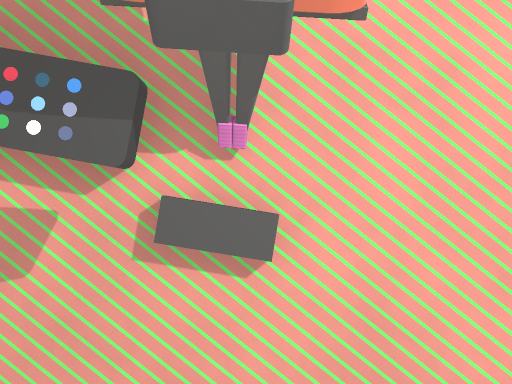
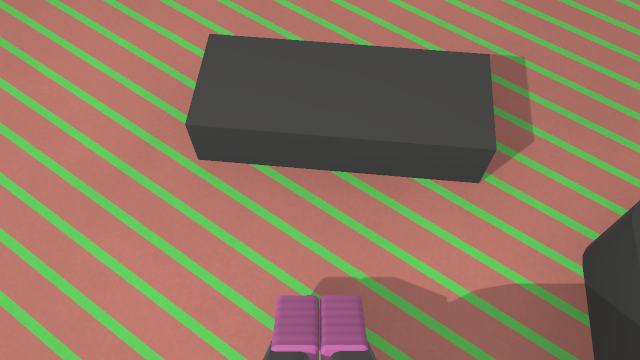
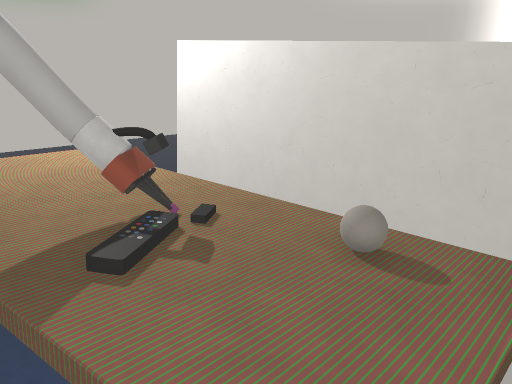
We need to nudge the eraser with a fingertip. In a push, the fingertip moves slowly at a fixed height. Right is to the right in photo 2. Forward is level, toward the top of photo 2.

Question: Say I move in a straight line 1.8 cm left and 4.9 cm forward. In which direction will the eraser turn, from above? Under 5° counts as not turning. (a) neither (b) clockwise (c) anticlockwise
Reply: b

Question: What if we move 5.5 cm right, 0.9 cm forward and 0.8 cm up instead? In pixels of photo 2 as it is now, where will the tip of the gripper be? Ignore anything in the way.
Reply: (637, 250)

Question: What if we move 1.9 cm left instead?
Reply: (214, 316)
